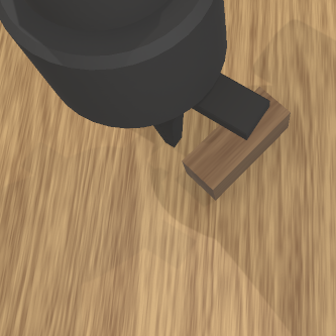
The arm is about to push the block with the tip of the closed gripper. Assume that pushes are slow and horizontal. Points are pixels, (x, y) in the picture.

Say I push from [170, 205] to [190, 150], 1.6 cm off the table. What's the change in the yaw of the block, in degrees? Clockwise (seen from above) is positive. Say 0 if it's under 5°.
14
